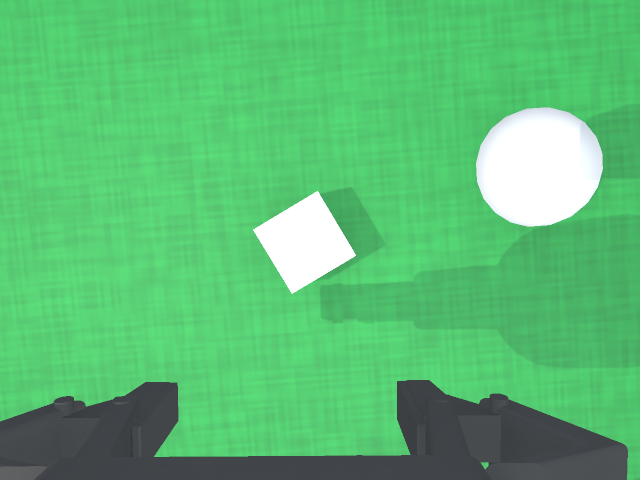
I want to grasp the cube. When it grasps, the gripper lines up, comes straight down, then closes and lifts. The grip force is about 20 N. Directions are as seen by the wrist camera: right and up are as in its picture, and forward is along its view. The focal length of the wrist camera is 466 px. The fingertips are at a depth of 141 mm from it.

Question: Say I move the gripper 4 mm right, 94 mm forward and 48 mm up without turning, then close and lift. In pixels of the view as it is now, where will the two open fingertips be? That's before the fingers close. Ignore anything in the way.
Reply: (243, 241) and (375, 240)

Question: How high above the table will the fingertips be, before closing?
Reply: 29 mm

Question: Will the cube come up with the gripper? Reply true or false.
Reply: true

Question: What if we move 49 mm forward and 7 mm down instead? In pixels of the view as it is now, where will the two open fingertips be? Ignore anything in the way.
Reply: (215, 377) and (376, 376)

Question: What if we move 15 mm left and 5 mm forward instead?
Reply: (134, 395) and (345, 394)
